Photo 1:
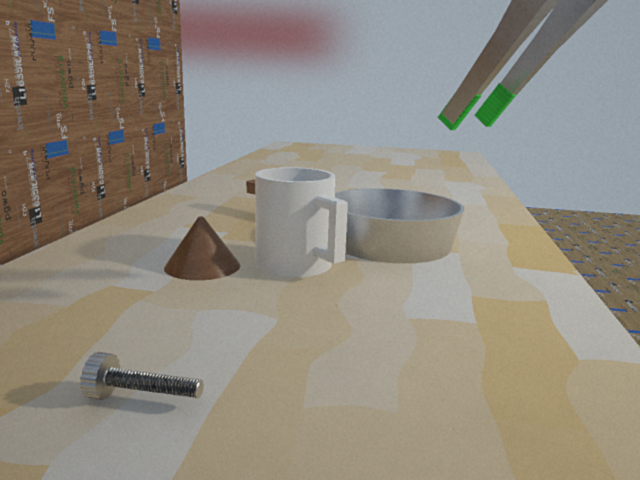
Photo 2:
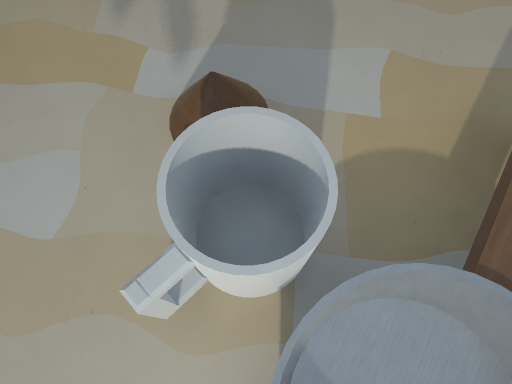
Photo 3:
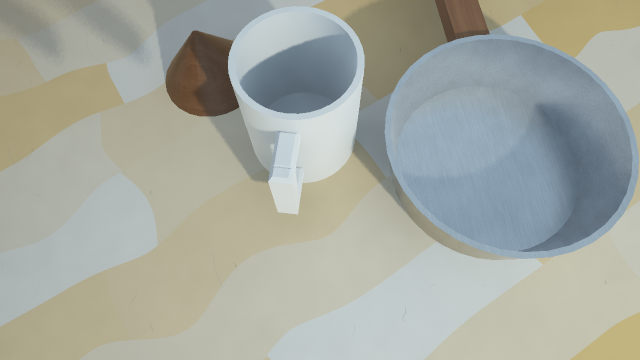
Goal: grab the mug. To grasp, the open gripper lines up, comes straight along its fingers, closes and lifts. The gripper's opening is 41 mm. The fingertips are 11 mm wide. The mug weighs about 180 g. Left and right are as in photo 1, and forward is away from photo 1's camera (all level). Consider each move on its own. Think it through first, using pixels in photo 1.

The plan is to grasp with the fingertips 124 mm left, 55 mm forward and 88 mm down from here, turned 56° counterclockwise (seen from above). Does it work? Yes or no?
Open fingertips: (283, 213) and (290, 226)
Their height above the table: 52 mm
Way in: clear.
The fingers overlap it by 42 mm from their tips.
Width at the pads: 8 mm
Once gripped, the pads press on it about 20° from head-on.
Weight: about 180 g
Center of mass: (298, 227)
The pads can hold that.
Answer: Yes

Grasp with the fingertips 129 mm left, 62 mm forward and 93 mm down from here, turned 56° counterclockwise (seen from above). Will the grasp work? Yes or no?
Open fingertips: (278, 216) and (285, 229)
Their height above the table: 47 mm
Way in: clear.
The fingers overlap it by 48 mm from their tips.
Width at the pads: 10 mm
Once gripped, the pads press on it about 20° from head-on.
Weight: about 180 g
Center of mass: (298, 227)
The pads can hold that.
Answer: Yes

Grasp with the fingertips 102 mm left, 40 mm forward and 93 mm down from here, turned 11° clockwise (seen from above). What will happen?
Open fingertips: (291, 234) and (333, 227)
Their height above the table: 48 mm
Way in: a finger hits the mug at (341, 203).
Answer: A finger hits the mug on the way in.

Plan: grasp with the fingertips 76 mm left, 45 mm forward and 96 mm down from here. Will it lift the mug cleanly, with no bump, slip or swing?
Open fingertips: (327, 238) and (360, 229)
Their height above the table: 44 mm
Way in: clear.
The fingers overlap it by 5 mm from their tips.
Width at the pads: 11 mm
Once gripped, the pads press on it head-on.
Weight: about 180 g
Center of mass: (298, 227)
The pads can hold that.
Answer: Yes.

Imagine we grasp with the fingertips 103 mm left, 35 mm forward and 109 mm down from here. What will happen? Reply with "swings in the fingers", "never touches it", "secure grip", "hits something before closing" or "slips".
Open fingertips: (292, 257) and (328, 246)
Their height above the table: 31 mm
Way in: a finger hits the mug at (343, 217).
Answer: hits something before closing

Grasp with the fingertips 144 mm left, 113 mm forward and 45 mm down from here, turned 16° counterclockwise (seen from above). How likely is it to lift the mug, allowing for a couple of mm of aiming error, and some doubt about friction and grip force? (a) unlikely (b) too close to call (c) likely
Open fingertips: (256, 159) and (281, 154)
Their height above the table: 95 mm
Way in: clear.
Between the pads: nothing. They close 10 mm short of it.
Answer: a
